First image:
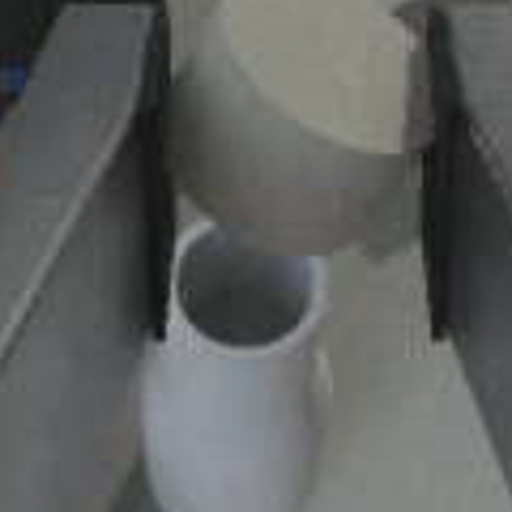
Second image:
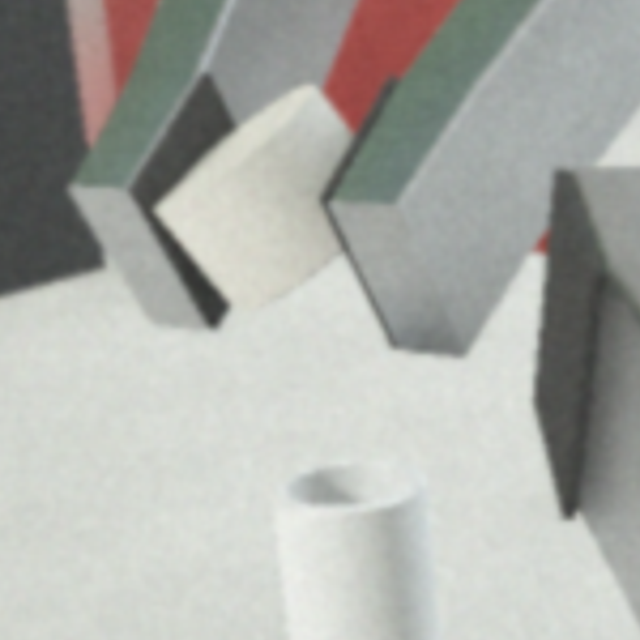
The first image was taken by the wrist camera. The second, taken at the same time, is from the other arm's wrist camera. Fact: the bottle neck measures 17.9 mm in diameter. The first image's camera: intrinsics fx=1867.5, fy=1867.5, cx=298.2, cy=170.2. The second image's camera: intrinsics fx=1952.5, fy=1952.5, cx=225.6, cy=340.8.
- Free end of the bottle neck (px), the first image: (244, 283)
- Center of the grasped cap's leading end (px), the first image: (261, 164)
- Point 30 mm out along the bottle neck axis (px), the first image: (253, 153)
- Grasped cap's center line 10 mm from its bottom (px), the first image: (312, 91)
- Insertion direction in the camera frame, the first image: [-0.05, 0.45, 0.89]
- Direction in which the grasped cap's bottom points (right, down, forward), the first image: [-0.46, 0.65, 0.61]
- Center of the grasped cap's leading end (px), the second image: (314, 248)
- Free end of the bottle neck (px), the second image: (348, 484)
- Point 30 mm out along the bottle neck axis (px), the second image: (318, 231)
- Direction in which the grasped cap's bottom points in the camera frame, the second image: [0.62, 0.76, 0.21]
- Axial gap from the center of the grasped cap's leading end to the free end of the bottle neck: 27.9 mm
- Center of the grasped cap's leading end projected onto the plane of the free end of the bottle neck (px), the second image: (342, 483)
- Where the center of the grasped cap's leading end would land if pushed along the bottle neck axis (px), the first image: (252, 283)
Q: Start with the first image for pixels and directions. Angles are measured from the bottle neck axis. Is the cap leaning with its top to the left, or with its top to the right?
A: Top to the right
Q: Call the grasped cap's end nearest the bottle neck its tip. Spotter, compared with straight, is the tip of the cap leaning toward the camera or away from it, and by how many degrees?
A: Toward the camera, 21°
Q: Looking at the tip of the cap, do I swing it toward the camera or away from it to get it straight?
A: Away
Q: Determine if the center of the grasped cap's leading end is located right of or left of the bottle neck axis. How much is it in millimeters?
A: 0.8 mm right
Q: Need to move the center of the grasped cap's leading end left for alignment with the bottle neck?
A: Yes
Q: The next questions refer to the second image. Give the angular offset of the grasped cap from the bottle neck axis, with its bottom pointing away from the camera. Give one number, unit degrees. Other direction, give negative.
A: 2
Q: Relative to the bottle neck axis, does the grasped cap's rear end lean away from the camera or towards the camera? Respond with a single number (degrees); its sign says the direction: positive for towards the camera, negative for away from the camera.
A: 2
